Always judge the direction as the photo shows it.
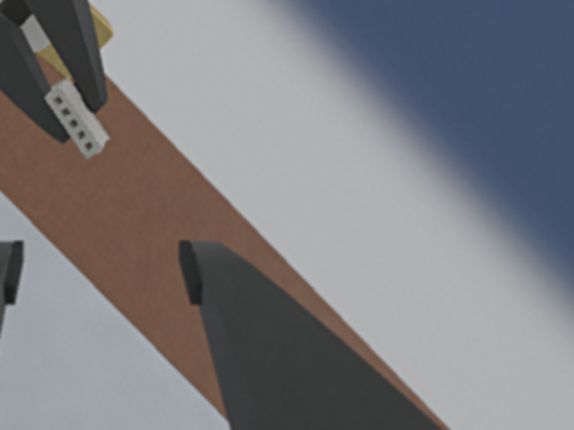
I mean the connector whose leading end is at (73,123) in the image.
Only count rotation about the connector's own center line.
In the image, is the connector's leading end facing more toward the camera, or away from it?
toward

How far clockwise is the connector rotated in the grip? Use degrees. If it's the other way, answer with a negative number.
11.2
